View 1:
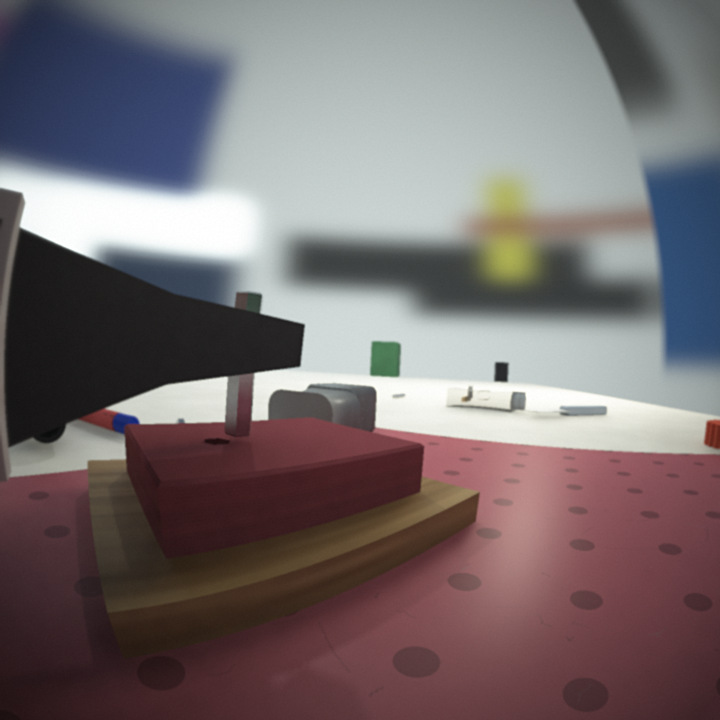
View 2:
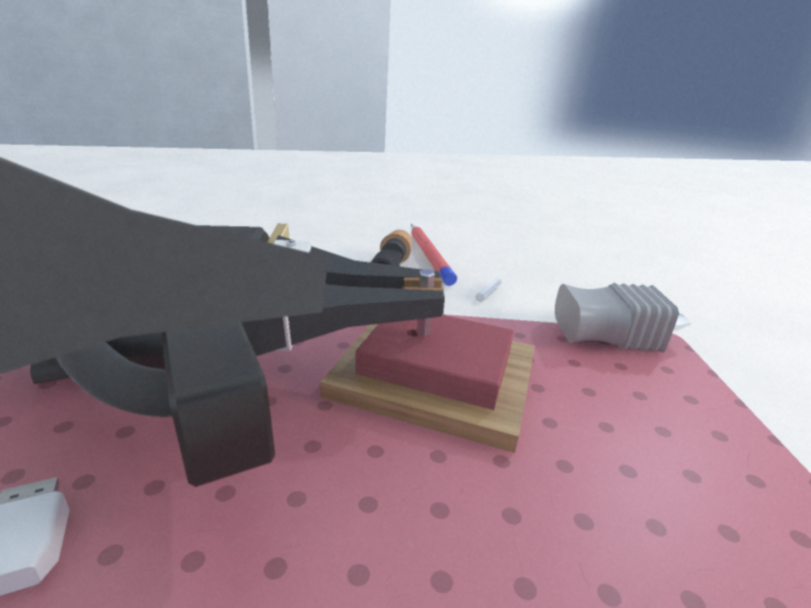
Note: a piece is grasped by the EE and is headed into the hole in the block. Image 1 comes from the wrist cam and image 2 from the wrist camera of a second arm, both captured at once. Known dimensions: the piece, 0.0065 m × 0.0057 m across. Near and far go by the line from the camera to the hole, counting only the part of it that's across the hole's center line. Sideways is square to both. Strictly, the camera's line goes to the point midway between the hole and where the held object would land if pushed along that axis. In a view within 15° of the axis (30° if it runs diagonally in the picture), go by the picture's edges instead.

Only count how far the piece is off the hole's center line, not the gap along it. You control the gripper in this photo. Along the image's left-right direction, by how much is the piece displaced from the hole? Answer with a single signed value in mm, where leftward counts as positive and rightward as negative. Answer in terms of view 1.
-4.9 mm
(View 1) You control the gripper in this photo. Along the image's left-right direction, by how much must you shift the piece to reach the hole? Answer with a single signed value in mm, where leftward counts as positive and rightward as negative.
+4.9 mm
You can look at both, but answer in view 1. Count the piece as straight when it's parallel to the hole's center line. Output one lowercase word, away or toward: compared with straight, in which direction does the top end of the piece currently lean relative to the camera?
toward
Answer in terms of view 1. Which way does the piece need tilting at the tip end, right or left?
Right
